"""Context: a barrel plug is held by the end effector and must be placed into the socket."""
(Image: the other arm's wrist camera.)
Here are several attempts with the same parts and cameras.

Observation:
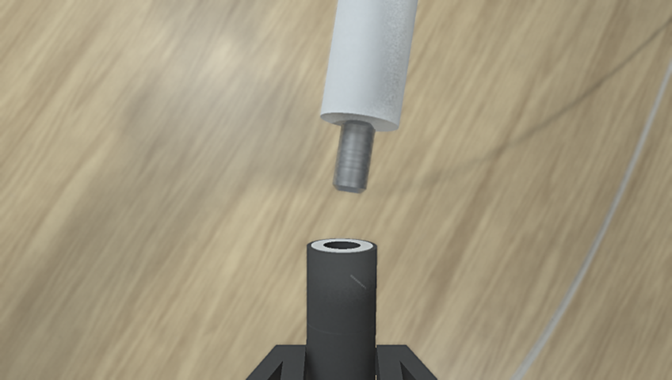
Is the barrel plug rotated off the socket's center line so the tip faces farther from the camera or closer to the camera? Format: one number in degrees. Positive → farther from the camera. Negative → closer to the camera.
-6
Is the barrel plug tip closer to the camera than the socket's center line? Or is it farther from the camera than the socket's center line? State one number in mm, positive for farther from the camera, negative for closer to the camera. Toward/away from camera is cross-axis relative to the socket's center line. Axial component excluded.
-1
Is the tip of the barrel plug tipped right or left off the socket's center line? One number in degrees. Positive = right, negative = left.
-8
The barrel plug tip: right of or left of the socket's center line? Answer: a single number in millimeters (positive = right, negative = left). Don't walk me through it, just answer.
1
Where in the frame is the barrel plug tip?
(348, 192)

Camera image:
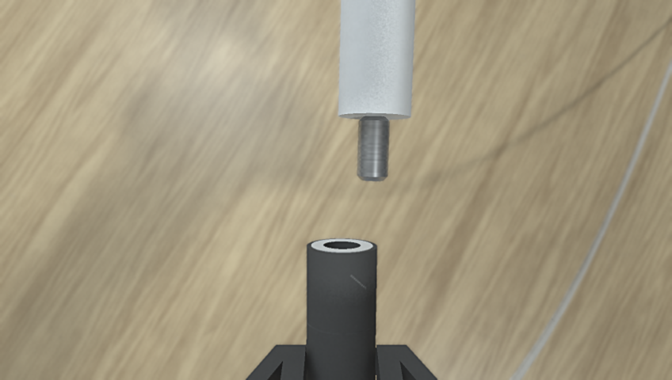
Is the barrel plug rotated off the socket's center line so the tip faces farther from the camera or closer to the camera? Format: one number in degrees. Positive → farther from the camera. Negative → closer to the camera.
0
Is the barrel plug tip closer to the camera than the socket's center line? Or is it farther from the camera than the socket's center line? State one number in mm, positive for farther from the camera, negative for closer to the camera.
6
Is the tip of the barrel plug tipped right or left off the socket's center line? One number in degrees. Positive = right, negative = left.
-1
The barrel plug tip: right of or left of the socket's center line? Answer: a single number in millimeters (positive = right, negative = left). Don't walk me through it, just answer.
5
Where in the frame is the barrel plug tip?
(372, 180)

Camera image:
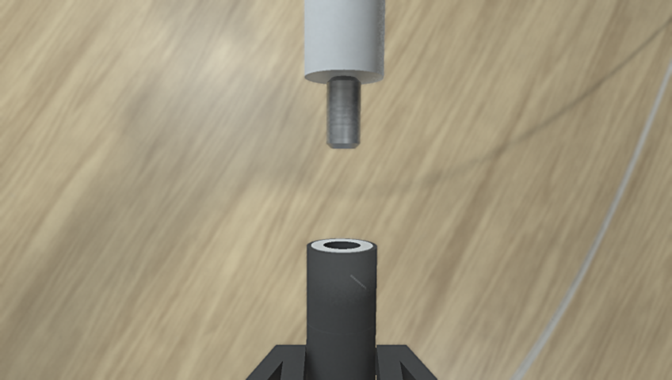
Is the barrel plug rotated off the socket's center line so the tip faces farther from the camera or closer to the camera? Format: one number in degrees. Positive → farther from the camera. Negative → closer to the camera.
0
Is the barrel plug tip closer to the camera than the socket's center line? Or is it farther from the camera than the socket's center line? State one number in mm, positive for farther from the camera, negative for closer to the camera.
0
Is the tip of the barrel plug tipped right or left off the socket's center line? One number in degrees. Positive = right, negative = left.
0
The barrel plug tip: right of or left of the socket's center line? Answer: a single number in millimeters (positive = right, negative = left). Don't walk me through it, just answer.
0
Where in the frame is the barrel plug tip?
(343, 149)

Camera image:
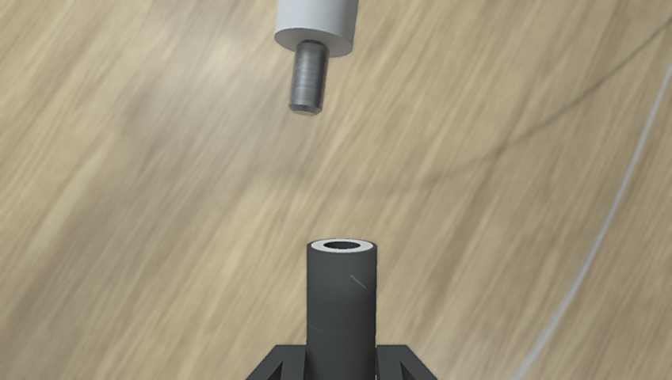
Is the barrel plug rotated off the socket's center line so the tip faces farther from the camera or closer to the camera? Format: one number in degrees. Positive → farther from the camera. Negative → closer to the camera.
-4
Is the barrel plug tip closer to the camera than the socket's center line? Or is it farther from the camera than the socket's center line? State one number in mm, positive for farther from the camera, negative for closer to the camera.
1
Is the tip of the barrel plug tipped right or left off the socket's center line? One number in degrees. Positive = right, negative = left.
-7
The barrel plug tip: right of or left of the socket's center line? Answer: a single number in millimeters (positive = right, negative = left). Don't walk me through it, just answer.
-6
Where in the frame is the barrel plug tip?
(304, 113)

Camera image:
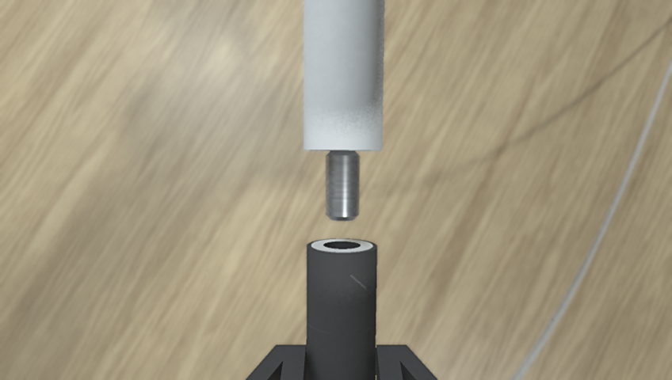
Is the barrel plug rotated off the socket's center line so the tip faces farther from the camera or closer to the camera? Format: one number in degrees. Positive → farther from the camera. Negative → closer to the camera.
0
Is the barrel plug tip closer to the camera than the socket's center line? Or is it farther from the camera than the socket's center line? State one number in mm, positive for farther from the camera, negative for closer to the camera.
0
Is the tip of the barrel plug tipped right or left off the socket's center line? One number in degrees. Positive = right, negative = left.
0
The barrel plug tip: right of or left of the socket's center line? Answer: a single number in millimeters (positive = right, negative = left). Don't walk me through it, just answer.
0
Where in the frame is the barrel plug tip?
(342, 219)

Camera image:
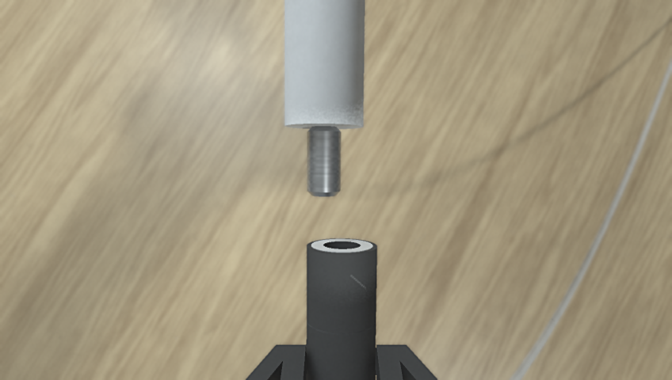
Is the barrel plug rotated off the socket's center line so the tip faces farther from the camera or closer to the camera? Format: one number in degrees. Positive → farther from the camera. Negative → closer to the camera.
0
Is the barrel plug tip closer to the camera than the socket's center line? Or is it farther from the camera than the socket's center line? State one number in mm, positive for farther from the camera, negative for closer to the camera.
0
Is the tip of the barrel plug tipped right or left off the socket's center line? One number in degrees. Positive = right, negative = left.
0
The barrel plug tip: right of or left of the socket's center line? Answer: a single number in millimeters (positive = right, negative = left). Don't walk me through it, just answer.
-3
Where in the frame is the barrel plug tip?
(323, 195)

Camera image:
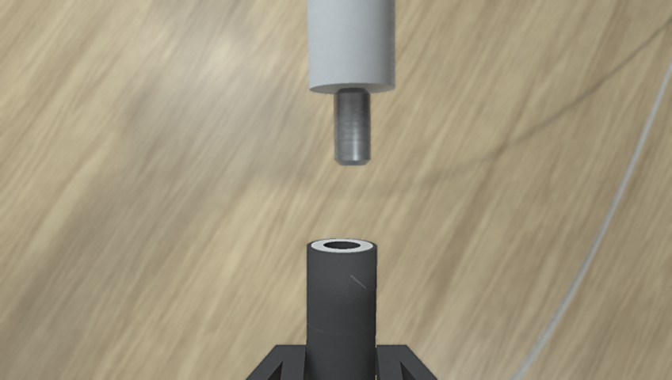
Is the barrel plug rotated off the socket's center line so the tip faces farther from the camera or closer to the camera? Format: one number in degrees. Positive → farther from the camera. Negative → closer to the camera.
2
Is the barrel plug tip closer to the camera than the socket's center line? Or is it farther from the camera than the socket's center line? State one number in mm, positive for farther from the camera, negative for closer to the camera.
-4
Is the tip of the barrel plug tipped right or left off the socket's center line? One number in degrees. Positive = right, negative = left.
1
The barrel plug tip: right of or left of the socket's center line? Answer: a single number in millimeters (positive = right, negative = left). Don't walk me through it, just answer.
2
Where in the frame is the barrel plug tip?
(352, 165)
